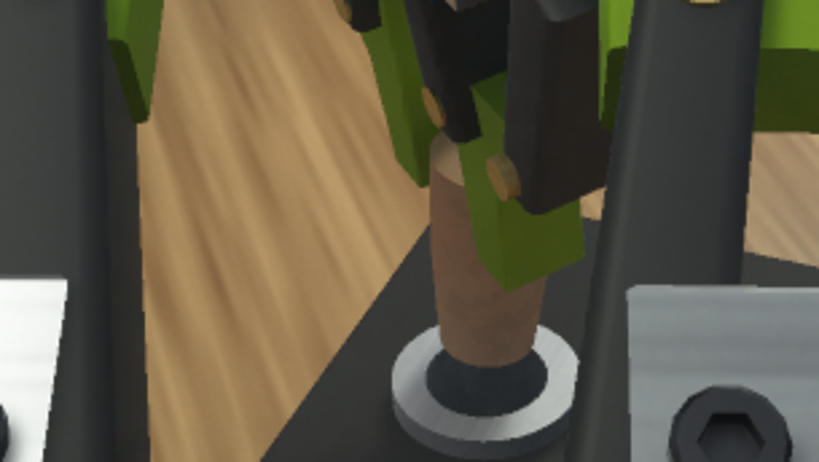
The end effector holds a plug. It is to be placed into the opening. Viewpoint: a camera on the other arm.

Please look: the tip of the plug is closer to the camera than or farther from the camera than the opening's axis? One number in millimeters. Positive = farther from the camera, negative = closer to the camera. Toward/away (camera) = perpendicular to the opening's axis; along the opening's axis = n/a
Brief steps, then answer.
Tip at [487, 335], opening at [486, 375]
Gap along the axis ≈ 2.0 mm
Pushed straight in, it lands at [487, 348]
Its miss has a component of 27.2 px farther from the camera
Scale that way ≈ 5.48 px/mm
Offset = 27.2 / 5.48 = 5.0 mm
Final answer: 5.0
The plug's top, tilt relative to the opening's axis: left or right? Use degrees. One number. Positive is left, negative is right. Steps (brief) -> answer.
Tip at [487, 335]
10 mm back along its center line: [490, 267]
If it were straight, that would be at [485, 266]
The difference has a component of 4.8 px right
At about 8.47 px/mm, that's 4.8 / 8.47 = 0.6 mm
Its top leans asin(0.6 / 10) = 3° that way, so its tip points left
Final answer: -3
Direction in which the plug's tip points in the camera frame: [-0.03, 0.91, 0.42]
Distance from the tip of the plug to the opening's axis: 5.0 mm
